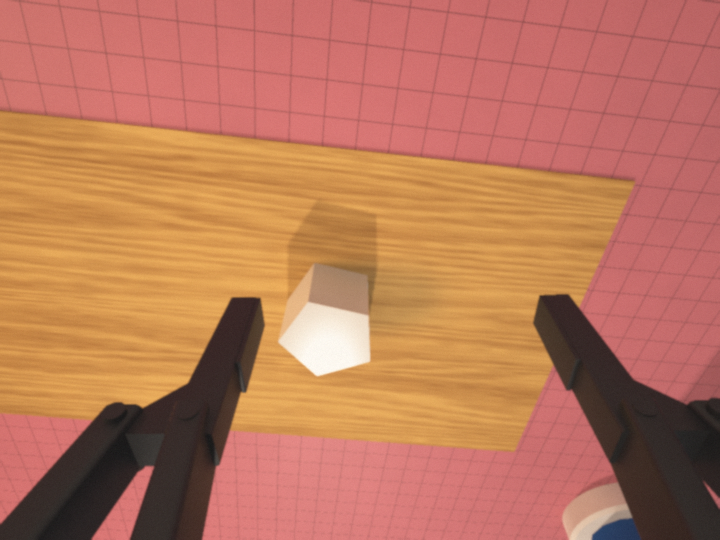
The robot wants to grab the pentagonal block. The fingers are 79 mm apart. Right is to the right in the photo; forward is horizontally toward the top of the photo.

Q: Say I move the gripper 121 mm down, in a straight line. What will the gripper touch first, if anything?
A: Nothing

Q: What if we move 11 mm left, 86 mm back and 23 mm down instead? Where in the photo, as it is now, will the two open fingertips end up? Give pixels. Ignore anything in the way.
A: (269, 438) and (452, 437)

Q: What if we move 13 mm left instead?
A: (219, 311) and (491, 309)

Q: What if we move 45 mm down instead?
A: (284, 238) and (497, 236)
